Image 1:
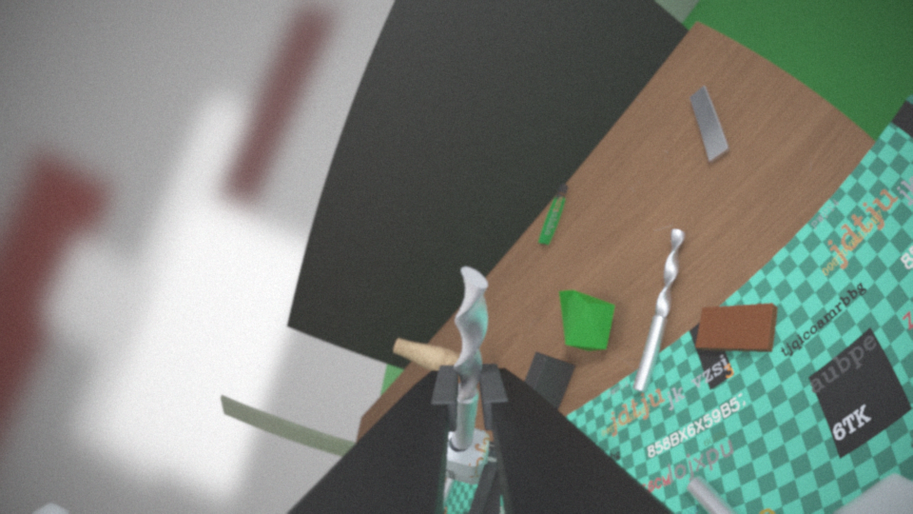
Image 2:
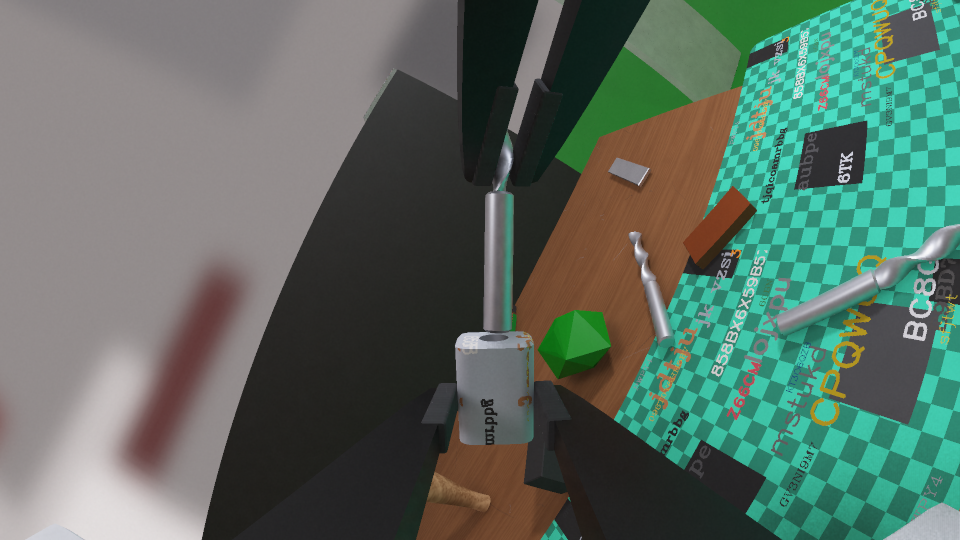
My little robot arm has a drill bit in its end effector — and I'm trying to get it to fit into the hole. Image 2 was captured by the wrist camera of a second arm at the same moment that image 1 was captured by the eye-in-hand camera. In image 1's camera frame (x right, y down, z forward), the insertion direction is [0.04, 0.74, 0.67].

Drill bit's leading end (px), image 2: [497, 331]
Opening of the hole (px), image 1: [459, 442]
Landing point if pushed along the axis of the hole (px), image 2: [497, 337]
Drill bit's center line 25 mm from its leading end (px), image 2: [498, 259]
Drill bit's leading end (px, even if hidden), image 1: [462, 441]
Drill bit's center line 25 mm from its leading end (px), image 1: [464, 418]
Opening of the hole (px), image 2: [493, 337]
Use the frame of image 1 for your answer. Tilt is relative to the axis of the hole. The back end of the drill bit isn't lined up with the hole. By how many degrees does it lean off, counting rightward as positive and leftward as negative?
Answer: +4°
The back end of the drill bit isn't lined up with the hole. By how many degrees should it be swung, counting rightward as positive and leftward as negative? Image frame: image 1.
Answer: -4°
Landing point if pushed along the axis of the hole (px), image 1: [462, 442]
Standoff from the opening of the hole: 2.1 mm
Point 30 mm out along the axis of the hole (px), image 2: [491, 251]
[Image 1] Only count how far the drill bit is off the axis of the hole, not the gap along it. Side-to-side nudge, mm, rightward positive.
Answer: -1.5 mm
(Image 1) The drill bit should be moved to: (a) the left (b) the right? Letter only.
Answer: a
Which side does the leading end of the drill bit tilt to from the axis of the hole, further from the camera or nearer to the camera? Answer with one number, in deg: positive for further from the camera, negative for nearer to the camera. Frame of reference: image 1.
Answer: -2
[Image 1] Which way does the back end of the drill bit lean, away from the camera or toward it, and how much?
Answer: Away from the camera, 2 degrees.
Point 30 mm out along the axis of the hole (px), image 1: [456, 418]
